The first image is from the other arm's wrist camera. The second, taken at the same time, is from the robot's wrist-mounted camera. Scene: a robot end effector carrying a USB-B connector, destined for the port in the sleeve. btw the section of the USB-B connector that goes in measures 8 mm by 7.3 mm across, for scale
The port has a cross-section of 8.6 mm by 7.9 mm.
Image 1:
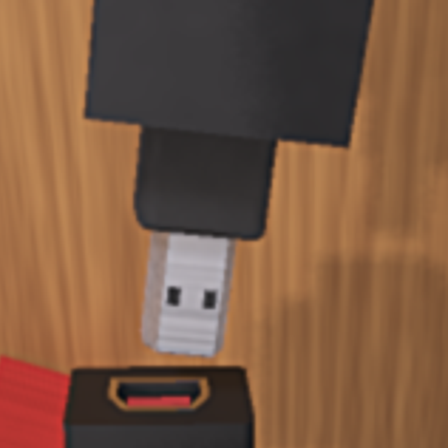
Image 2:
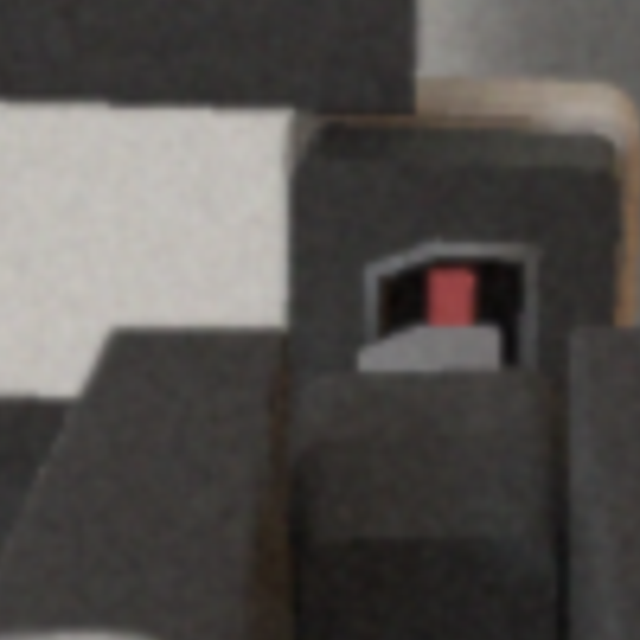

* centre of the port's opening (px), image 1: x=158, y=393
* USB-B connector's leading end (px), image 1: x=182, y=346
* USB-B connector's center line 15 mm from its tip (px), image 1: x=200, y=193
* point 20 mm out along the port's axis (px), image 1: x=156, y=195
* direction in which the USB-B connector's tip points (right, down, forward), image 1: [-0.11, 0.91, 0.39]
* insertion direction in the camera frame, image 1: [0.01, 0.90, 0.44]
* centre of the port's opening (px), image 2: x=449, y=333
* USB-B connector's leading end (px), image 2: x=430, y=397
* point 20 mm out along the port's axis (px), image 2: x=434, y=420
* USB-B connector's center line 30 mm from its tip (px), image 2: x=430, y=630
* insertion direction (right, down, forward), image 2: [0.04, -0.29, 0.96]
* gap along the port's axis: 5.3 mm
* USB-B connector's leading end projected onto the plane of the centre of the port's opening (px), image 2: x=434, y=374
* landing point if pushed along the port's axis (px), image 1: x=182, y=396
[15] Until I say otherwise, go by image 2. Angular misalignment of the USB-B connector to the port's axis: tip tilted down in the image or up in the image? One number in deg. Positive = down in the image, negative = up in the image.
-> -7
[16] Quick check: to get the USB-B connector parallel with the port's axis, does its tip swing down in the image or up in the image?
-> down
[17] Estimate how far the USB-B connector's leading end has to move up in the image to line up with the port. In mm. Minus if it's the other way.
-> 2.3
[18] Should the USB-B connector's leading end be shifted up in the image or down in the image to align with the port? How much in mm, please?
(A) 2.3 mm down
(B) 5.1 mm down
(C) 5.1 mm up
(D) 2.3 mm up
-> D
